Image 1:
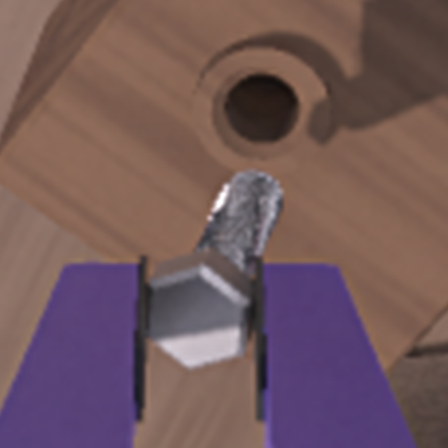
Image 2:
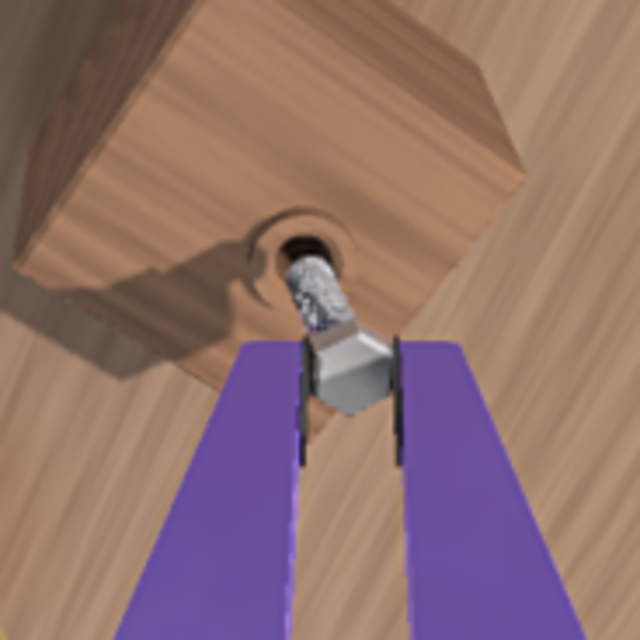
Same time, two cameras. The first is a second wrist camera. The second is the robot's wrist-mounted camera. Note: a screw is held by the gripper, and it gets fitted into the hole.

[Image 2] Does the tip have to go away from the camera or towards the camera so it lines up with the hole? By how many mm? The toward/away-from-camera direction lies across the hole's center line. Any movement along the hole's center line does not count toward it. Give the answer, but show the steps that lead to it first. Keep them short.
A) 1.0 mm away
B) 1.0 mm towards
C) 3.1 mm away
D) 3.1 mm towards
Image 2: tip at (308, 278), hole at (304, 266)
Image 1: tip at (254, 196), hole at (261, 113)
Let g be the gap along the axis, d the offset away from image 2's camera, and s the offset to the right in image 2
s ≈ 0.2 mm
In image 2 it looks 1.3 mm out along the axis: 0.42 g + 0.91 d = 1.3
In image 1 it looks 6.7 mm out along the axis: 0.4 g - 0.88 d + 0.26 s = 6.7
Solving: g = 9.8 mm, d = -3.1 mm
Answer: C
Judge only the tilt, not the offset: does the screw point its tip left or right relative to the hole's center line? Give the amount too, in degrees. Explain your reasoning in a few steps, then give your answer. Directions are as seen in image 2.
Tip at (308, 278)
20 mm back along its center line: (350, 367)
If it were straight, that would be at (323, 368)
The difference has a component of 26.9 px right
At about 10.64 px/mm, that's 26.9 / 10.64 = 2.5 mm
Its back end leans asin(2.5 / 20) = 7° that way, so its tip points left
Answer: Left, 7°
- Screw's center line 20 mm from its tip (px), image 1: (201, 308)
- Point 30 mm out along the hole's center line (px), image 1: (232, 275)
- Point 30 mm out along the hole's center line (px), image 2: (325, 399)
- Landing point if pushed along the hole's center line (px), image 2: (302, 239)
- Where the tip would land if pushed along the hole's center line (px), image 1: (263, 148)
